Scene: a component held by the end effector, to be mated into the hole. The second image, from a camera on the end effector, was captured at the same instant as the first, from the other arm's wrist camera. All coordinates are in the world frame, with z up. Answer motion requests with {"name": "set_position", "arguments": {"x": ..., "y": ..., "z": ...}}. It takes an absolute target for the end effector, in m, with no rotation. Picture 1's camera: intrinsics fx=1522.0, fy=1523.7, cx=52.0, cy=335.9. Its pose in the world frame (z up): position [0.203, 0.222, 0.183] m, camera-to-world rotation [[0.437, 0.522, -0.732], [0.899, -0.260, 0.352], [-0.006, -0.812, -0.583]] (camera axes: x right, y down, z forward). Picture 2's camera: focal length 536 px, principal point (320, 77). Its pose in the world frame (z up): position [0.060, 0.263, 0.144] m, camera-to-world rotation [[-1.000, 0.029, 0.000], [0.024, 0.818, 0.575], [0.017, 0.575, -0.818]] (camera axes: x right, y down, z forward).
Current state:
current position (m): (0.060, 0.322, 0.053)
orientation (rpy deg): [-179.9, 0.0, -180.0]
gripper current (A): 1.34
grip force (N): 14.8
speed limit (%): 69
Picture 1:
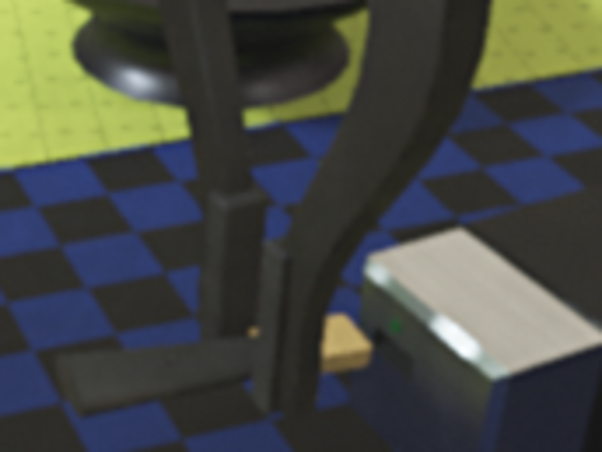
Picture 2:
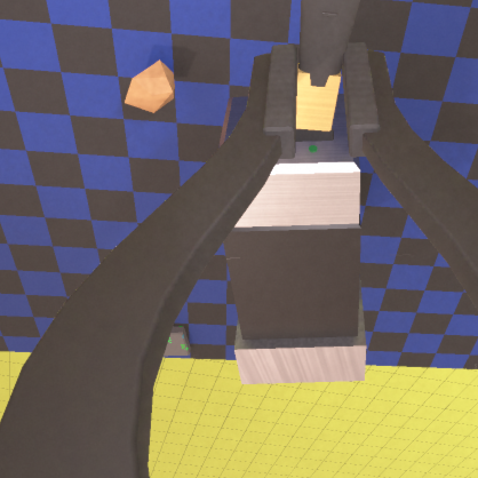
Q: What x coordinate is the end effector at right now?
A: 0.060
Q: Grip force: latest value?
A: 14.8 N
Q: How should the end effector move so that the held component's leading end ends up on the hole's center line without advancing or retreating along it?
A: {"name": "set_position", "arguments": {"x": 0.060, "y": 0.322, "z": 0.048}}
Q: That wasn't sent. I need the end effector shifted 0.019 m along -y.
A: {"name": "set_position", "arguments": {"x": 0.060, "y": 0.303, "z": 0.053}}
